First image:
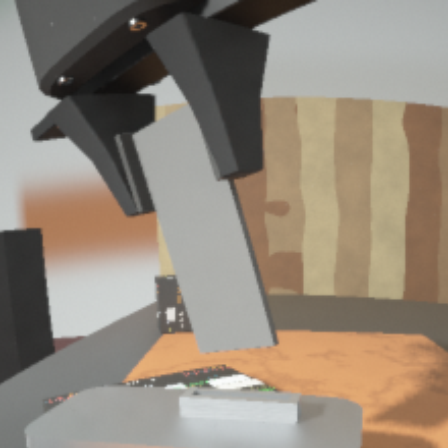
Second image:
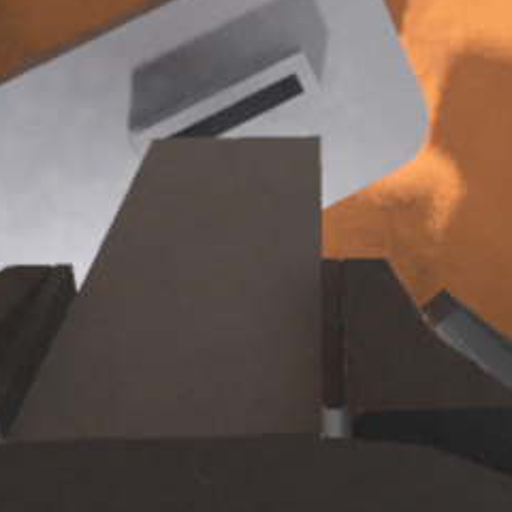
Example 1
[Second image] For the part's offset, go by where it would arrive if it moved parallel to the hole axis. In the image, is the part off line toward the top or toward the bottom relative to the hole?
Toward the bottom

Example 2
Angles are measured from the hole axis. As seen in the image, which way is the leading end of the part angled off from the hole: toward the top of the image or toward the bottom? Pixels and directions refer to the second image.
top

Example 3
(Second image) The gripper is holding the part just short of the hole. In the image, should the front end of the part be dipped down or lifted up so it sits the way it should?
down

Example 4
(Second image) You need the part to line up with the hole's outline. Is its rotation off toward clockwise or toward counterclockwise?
It's off toward clockwise.

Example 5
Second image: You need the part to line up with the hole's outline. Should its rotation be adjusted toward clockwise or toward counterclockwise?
It should be adjusted toward counterclockwise.

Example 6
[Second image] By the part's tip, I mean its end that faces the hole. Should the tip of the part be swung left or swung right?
It should be swung left.

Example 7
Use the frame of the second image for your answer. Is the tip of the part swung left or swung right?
It's swung right.
